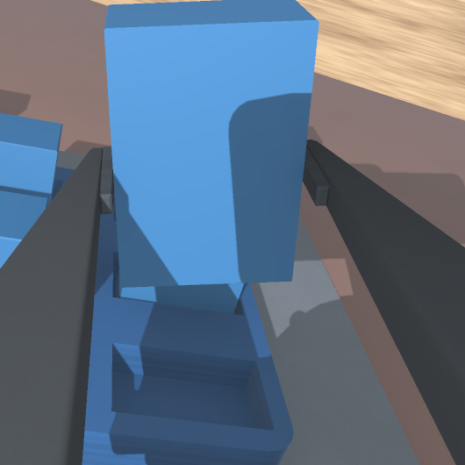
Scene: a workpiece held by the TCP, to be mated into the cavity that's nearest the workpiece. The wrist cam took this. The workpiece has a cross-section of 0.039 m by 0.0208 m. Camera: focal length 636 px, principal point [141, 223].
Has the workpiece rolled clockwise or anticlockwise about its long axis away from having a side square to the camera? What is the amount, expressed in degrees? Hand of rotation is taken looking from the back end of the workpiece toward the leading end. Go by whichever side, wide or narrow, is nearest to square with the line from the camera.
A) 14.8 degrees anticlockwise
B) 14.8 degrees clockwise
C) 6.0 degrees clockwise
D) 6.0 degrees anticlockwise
D
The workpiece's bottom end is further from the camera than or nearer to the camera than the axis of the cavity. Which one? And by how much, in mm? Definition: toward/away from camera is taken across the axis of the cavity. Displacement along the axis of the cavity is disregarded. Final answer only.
nearer, 6 mm
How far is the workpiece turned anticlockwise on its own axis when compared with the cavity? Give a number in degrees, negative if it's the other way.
-1.1
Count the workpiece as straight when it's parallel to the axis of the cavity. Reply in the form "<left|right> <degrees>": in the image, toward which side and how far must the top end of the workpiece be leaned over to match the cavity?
right 13.1
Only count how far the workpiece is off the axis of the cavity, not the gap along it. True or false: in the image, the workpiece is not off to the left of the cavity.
False
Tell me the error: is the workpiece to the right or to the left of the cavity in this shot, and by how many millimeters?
To the left, 7 millimeters
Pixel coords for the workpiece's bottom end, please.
[201, 259]
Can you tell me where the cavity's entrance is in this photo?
[189, 384]
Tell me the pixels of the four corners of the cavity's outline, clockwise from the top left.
[112, 342], [256, 361], [274, 430], [111, 411]
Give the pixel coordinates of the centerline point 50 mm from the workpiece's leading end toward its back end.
[205, 53]
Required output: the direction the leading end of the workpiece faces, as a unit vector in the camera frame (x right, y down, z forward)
[0.04, 0.86, 0.51]
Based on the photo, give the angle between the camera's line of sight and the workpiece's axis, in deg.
56.1 degrees
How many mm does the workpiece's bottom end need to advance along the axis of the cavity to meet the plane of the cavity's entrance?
44 mm
